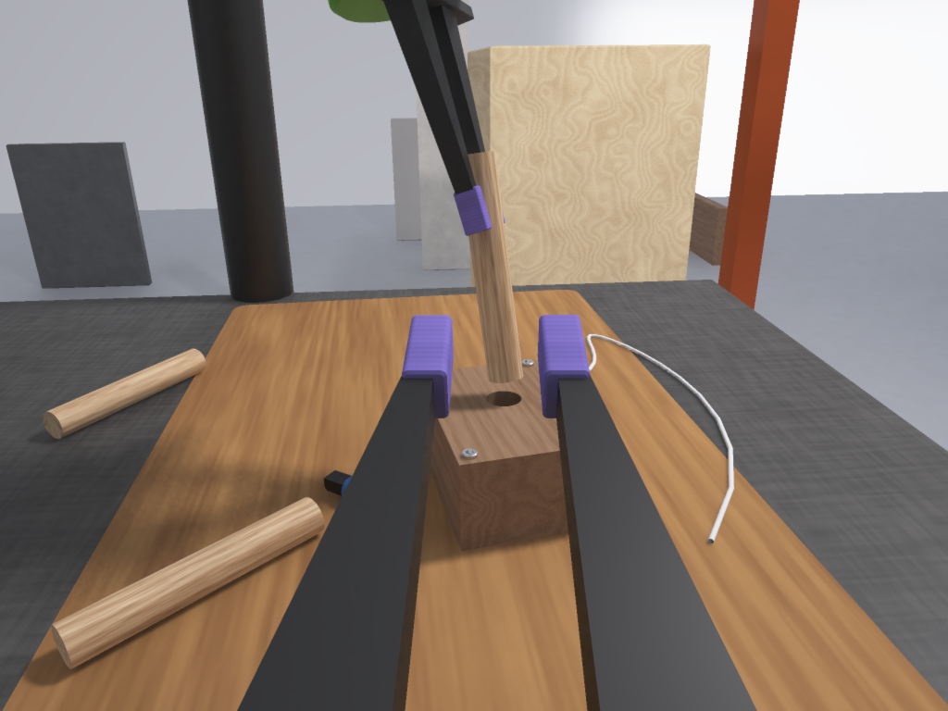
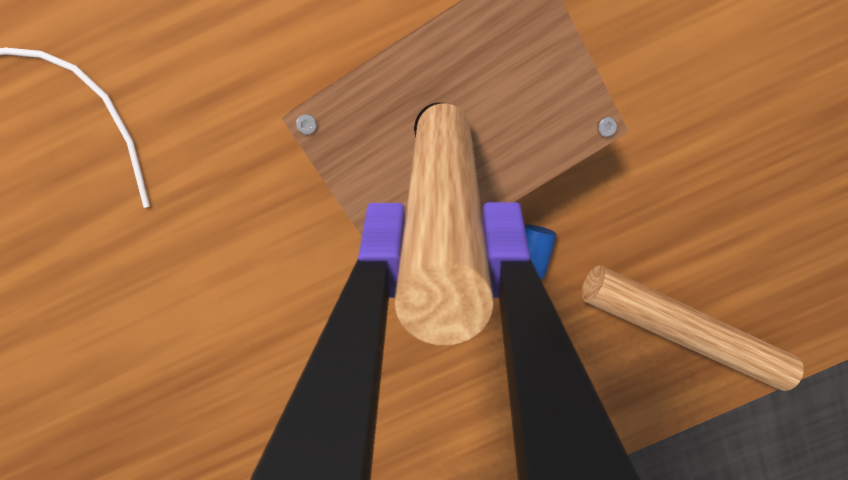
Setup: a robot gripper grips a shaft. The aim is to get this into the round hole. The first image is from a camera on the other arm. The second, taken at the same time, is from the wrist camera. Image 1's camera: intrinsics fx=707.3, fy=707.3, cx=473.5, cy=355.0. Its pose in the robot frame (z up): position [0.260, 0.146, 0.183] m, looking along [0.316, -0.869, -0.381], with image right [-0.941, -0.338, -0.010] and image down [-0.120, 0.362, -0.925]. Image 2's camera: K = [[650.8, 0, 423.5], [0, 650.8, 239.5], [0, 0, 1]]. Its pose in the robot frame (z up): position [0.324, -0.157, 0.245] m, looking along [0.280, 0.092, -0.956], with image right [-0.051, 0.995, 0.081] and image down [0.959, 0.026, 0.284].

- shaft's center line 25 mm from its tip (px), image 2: (443, 157)
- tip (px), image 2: (443, 129)

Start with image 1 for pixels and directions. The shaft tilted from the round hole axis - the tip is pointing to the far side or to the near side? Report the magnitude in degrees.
8° to the near side
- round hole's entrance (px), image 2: (439, 128)

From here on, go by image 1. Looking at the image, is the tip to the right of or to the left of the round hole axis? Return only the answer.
right

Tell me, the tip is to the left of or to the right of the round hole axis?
right
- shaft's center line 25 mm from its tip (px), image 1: (498, 324)

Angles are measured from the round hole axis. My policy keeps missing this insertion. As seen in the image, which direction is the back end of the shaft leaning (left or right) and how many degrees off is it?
Left, 8 degrees

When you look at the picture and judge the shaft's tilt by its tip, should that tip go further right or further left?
The tip should go further left.
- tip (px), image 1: (505, 377)
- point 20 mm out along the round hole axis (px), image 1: (504, 358)
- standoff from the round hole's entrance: 10.6 mm
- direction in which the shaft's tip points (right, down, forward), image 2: [0.03, -0.44, 0.90]
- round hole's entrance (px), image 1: (503, 398)

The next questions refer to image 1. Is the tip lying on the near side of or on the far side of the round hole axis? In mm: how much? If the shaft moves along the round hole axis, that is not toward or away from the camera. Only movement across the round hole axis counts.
0.2 mm to the near side

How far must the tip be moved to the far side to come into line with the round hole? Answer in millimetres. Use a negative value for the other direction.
0.2
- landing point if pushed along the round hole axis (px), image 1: (505, 398)
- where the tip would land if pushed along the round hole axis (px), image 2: (439, 125)
